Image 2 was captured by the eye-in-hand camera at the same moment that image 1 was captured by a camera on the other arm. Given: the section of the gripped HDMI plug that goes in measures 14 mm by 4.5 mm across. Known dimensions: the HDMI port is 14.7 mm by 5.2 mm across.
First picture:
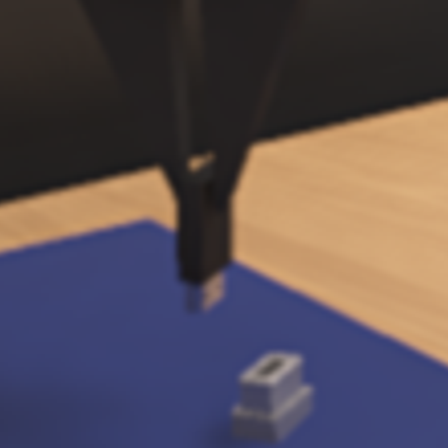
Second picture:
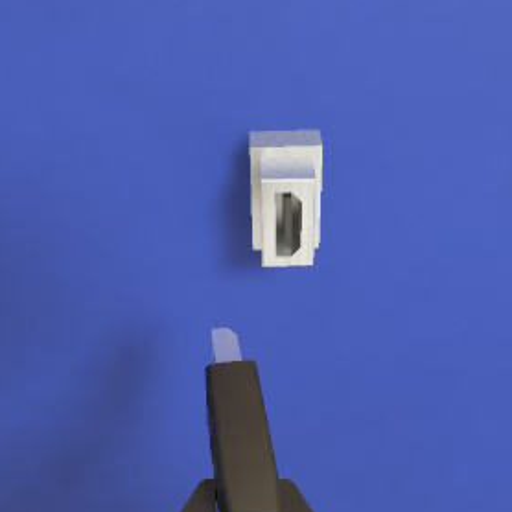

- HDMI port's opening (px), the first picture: (270, 367)
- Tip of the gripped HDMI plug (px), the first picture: (205, 302)
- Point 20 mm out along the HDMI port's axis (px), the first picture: (268, 299)
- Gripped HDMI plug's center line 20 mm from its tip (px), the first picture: (204, 233)
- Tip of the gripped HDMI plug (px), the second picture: (224, 354)
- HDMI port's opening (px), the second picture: (288, 225)
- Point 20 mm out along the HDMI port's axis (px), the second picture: (294, 286)
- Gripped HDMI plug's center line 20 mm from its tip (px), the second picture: (239, 447)
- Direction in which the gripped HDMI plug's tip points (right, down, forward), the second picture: [-0.14, -0.67, 0.73]
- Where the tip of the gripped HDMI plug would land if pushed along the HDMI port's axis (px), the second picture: (227, 281)
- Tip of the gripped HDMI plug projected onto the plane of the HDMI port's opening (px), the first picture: (211, 378)
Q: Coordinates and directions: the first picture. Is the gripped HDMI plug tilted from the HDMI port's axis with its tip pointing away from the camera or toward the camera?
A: Away
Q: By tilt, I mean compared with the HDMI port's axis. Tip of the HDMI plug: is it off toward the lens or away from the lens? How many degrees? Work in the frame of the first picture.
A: Away from the lens, 9.3°
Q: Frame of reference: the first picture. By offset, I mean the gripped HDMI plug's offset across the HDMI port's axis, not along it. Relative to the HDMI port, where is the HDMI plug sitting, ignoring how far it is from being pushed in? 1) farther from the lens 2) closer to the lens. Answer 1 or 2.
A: 2
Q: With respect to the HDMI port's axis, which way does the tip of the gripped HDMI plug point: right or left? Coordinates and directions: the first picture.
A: Left
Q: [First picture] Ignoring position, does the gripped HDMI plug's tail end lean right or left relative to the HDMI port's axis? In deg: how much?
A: 3.6° right
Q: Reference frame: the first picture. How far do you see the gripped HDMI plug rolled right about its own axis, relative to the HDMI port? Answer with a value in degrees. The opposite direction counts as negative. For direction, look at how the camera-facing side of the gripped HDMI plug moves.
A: -1.8
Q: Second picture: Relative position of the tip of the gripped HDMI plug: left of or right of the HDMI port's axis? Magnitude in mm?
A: 12.4 mm left
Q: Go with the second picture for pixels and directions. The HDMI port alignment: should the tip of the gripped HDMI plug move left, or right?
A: Right
